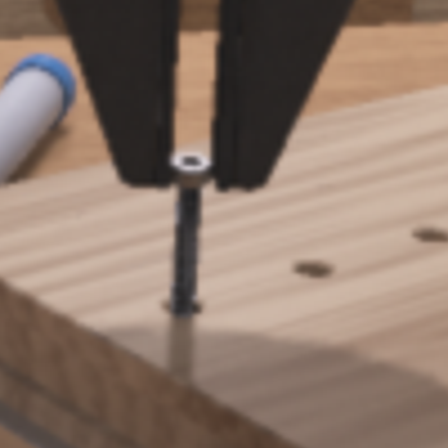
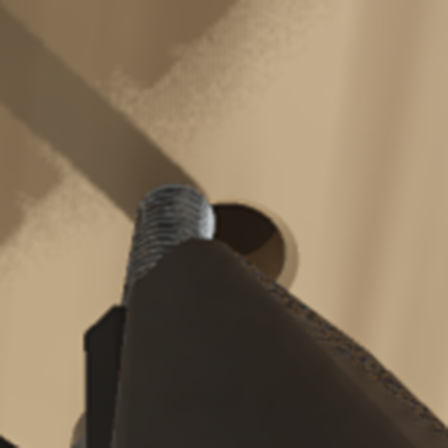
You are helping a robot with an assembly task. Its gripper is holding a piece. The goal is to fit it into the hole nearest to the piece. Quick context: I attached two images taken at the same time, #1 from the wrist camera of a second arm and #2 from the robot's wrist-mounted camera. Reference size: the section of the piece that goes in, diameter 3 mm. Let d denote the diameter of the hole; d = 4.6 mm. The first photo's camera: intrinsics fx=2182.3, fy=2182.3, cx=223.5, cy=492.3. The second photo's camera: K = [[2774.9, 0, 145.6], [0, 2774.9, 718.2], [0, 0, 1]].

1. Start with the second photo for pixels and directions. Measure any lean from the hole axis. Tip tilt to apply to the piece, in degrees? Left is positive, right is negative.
+4°
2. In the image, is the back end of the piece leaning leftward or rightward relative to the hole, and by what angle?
Leftward, 4°
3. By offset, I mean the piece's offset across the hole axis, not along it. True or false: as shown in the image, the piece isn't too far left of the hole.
False
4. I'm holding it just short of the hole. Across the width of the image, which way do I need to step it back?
To the right.
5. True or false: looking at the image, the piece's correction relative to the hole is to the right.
True
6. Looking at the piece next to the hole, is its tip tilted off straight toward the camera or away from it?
Its tip is tilted off away from the camera.
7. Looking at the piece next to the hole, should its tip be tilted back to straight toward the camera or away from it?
Its tip should be tilted back toward the camera.
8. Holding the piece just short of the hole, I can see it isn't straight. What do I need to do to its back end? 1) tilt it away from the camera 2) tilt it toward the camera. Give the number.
1
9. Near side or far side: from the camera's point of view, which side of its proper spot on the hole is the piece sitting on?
Near side
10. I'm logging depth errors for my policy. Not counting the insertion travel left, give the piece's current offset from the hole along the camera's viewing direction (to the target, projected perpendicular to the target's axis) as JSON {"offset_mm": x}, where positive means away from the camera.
{"offset_mm": -2.2}
